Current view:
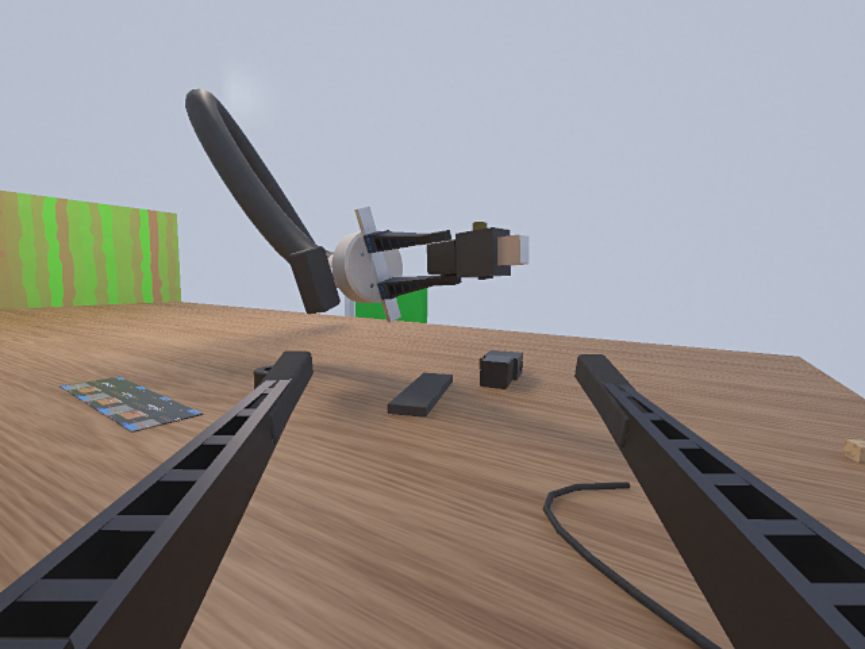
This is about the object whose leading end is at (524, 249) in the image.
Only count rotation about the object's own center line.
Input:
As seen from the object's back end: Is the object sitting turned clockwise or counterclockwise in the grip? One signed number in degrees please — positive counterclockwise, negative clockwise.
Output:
18
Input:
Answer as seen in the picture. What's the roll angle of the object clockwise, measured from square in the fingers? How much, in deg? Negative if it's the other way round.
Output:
18
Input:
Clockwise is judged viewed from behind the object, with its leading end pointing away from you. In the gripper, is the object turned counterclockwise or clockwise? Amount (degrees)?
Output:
counterclockwise, 18 degrees
